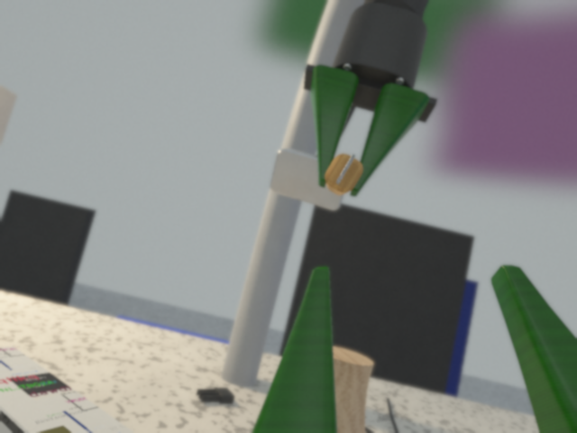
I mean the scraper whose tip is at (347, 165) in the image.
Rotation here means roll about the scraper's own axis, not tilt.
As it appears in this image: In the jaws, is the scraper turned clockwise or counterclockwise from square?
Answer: Clockwise
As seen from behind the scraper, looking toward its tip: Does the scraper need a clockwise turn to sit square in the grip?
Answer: Yes
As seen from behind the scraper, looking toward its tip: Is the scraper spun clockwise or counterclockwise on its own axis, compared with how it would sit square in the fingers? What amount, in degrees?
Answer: Counterclockwise, 13°
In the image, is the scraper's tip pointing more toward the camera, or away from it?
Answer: Toward
